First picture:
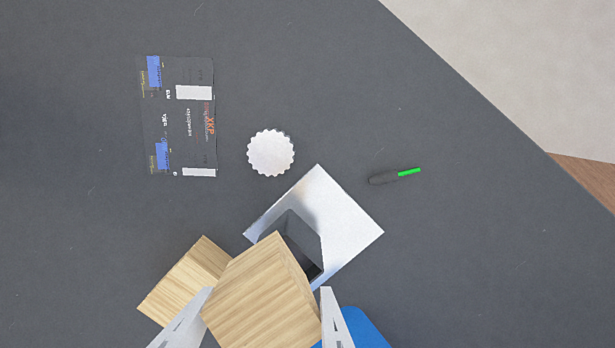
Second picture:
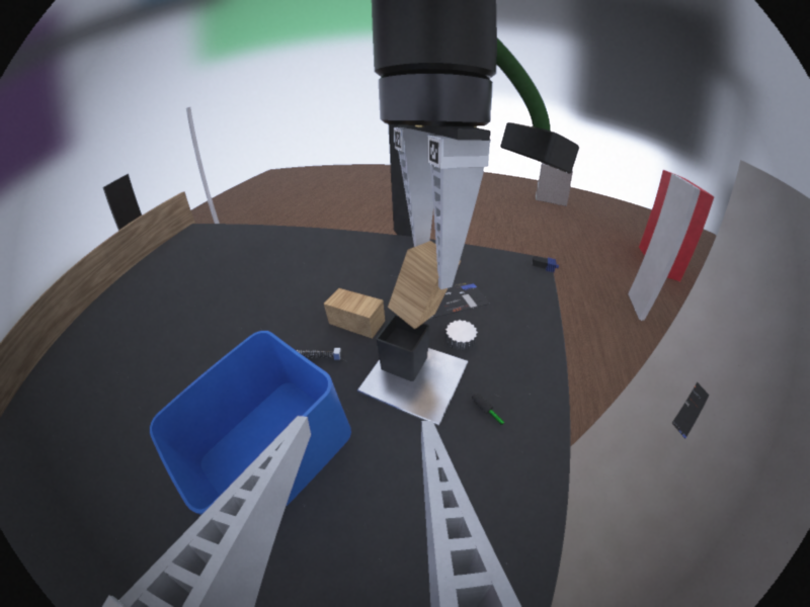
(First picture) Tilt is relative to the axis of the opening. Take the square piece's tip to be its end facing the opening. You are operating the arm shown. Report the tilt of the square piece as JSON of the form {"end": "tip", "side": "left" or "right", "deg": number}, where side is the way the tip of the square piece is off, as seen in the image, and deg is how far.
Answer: {"end": "tip", "side": "left", "deg": 4}
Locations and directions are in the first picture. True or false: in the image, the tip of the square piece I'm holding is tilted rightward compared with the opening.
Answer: False
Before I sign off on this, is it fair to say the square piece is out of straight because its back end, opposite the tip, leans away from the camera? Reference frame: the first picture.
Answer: No
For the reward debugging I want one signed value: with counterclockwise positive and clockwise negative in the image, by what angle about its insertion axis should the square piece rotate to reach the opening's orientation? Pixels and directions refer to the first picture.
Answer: 13°
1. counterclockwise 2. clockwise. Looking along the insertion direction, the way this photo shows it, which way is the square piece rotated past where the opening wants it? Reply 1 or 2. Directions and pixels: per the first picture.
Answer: 2
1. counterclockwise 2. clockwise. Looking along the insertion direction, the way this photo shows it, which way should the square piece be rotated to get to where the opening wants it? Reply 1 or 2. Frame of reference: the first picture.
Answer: 1
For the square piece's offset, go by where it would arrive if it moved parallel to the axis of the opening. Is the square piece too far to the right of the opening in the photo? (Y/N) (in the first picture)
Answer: N
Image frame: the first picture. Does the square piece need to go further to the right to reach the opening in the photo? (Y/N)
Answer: Y
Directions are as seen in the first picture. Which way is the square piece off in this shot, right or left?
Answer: It's off to the left.
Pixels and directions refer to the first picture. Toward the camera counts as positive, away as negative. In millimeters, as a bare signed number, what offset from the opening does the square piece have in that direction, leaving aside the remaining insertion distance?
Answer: 10
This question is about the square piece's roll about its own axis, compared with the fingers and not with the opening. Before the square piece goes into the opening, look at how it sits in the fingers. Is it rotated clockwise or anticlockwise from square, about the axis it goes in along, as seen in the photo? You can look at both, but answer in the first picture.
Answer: It's rotated anticlockwise from square.
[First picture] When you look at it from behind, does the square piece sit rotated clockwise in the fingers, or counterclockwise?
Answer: counterclockwise
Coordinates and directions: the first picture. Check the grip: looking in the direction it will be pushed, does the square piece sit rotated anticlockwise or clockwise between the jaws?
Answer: It sits rotated anticlockwise between the jaws.
